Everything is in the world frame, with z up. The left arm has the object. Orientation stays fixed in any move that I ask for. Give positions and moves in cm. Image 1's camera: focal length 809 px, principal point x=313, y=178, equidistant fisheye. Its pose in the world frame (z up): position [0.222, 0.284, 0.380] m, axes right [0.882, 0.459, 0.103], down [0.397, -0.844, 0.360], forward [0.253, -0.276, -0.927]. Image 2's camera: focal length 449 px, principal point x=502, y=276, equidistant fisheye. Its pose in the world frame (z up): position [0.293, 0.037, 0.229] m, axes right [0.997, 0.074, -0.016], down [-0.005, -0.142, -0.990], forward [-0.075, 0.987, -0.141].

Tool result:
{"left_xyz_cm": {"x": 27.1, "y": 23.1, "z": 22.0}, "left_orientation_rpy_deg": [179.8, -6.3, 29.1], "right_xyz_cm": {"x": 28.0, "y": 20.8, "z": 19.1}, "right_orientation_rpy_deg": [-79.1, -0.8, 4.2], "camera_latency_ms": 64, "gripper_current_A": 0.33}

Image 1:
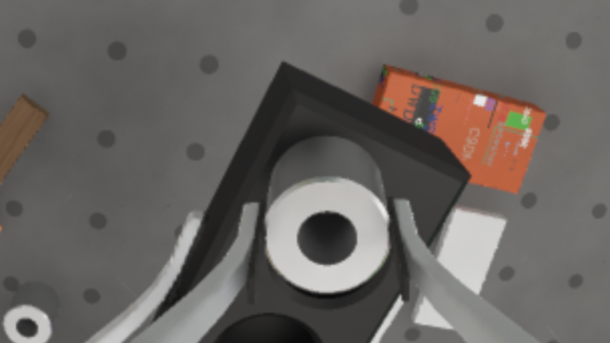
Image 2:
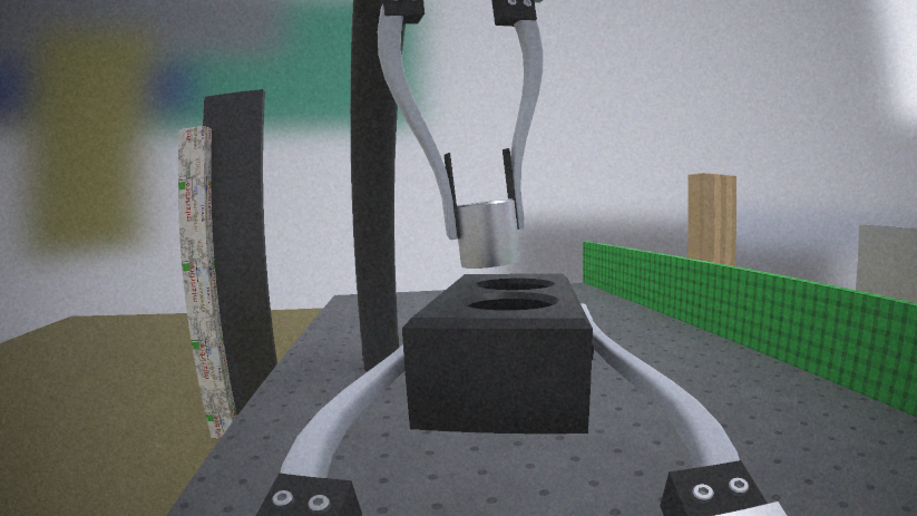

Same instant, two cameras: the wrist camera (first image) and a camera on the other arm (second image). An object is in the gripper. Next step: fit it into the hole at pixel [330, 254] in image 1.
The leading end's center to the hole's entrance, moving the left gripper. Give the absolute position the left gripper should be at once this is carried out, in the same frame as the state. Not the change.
{"x": 28.2, "y": 21.4, "z": 21.3}
